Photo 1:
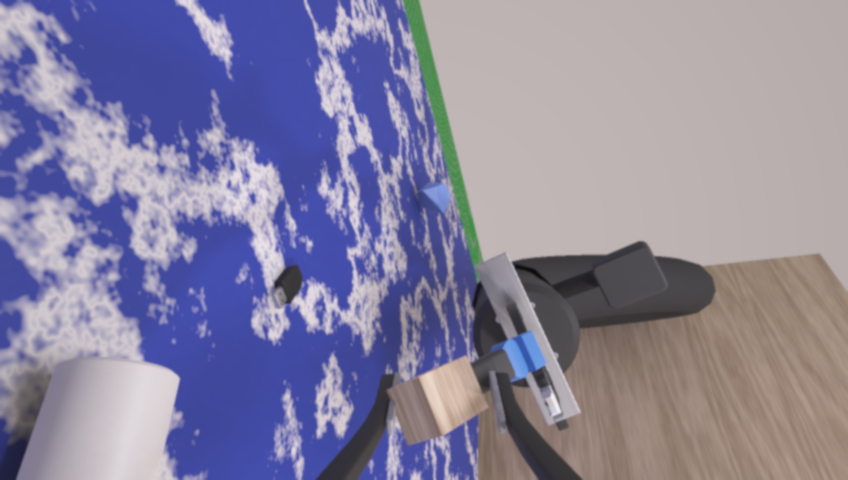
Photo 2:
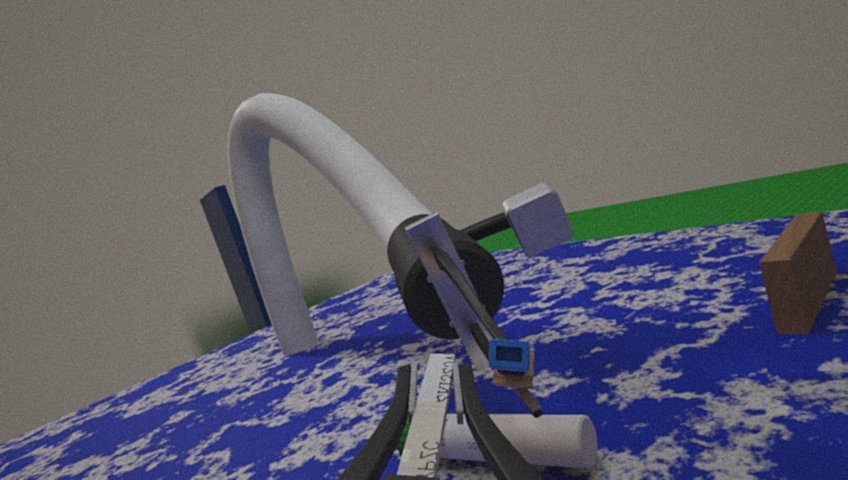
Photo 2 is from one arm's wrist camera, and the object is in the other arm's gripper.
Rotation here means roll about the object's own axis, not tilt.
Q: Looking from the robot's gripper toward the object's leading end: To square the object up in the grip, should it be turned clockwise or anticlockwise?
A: clockwise
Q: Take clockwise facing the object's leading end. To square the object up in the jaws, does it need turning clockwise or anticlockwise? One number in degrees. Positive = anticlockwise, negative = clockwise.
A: 28
